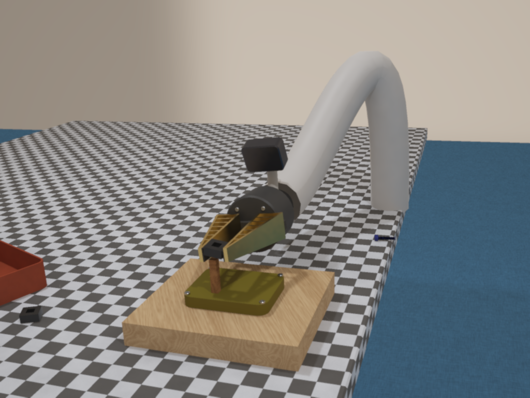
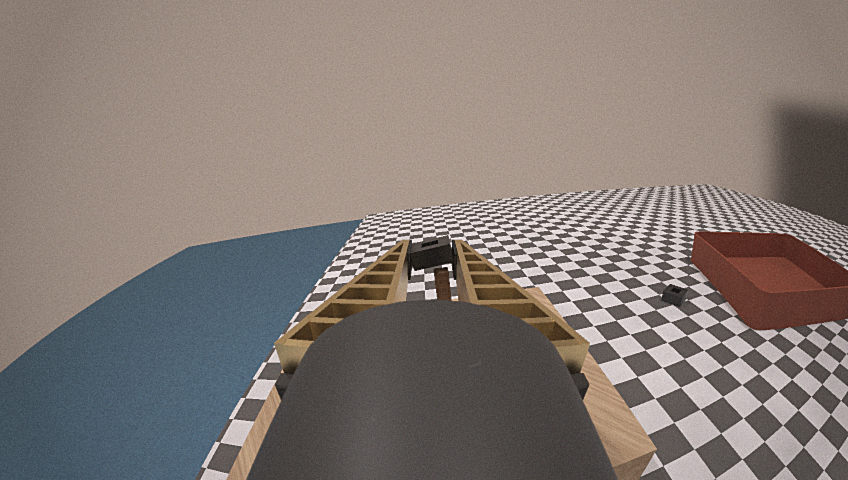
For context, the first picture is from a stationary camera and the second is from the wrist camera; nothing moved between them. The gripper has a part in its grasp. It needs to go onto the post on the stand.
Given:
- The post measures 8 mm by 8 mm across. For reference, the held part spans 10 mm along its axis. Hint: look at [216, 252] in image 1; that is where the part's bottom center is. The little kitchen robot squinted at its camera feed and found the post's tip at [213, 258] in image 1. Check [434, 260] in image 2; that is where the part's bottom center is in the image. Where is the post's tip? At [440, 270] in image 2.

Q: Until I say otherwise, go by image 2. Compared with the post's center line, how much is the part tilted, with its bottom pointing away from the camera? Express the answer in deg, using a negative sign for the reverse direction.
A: -4

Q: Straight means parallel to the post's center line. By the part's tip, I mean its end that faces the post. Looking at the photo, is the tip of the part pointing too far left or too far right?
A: It's pointing too far right.

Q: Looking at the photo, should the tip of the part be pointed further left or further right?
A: It should be pointed further left.

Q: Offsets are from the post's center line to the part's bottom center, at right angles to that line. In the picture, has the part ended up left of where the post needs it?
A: Yes

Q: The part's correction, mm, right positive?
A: 3.0 mm

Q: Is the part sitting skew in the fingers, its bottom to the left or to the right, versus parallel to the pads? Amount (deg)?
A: right, 14°
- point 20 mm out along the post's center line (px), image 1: [212, 241]
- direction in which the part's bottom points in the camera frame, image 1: [-0.06, 0.91, 0.40]
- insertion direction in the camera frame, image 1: [0.04, 0.95, 0.30]
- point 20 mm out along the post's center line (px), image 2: [436, 235]
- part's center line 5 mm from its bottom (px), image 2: [432, 252]
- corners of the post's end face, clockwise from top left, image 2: [433, 268], [447, 266], [448, 272], [433, 273]
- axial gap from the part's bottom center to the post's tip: 6.3 mm
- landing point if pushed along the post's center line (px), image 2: [435, 271]
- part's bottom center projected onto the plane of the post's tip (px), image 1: [216, 258]
